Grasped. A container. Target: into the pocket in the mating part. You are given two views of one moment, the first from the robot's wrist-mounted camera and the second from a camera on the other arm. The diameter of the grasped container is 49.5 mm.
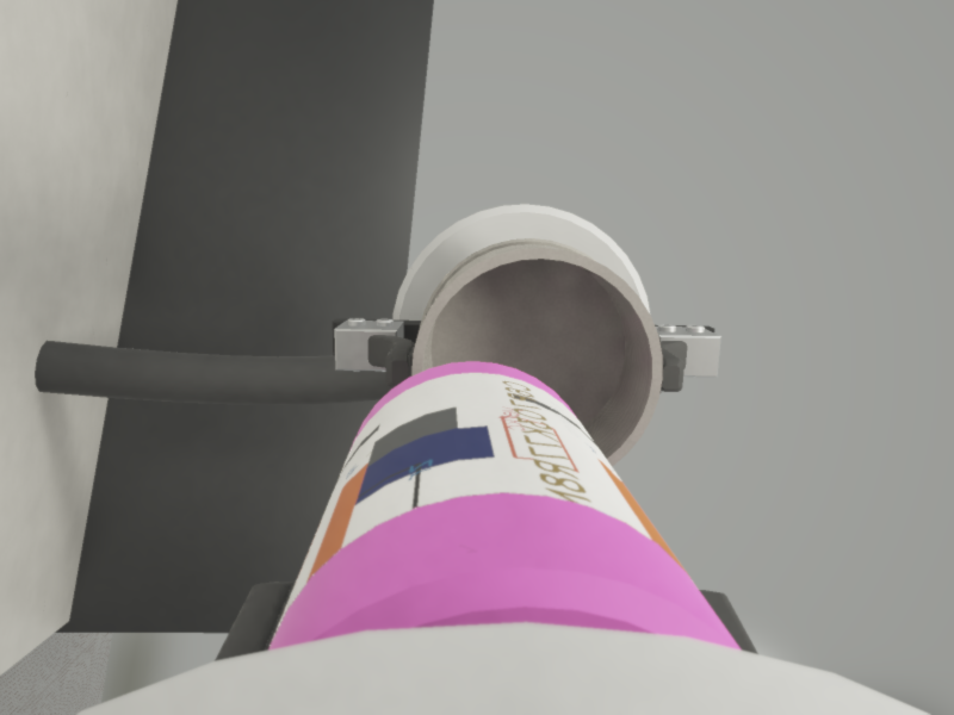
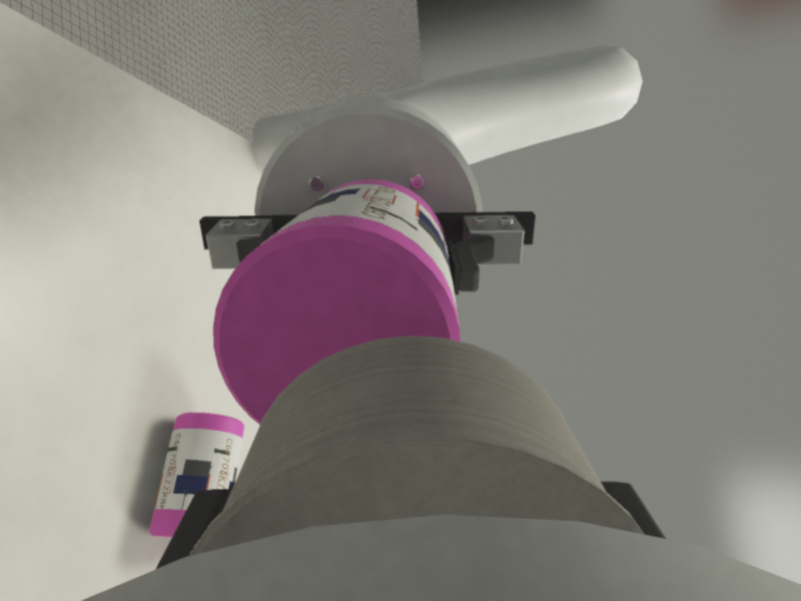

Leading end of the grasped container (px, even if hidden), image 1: (470, 477)
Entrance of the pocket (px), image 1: (537, 374)
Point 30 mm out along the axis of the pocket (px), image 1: (552, 412)
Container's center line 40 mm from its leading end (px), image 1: (483, 584)
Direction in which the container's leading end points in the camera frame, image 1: [-0.05, -0.20, 0.98]
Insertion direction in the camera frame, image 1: [0.00, -0.20, 0.98]
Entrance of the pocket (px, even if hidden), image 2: (412, 487)
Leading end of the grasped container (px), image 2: (334, 352)
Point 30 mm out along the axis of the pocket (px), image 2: (408, 400)
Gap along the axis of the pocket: 18.1 mm
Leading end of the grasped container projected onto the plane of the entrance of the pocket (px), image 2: (322, 399)
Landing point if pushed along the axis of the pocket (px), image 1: (471, 447)
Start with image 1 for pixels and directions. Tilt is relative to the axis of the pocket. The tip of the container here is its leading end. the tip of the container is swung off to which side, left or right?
left
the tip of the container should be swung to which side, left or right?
right
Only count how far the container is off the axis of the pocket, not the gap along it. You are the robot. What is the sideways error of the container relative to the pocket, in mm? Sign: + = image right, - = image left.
-17.2 mm
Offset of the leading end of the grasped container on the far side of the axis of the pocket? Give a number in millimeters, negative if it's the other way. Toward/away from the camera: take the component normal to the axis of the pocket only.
+15.1
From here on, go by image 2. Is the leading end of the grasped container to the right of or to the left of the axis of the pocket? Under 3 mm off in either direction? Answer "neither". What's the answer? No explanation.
Left
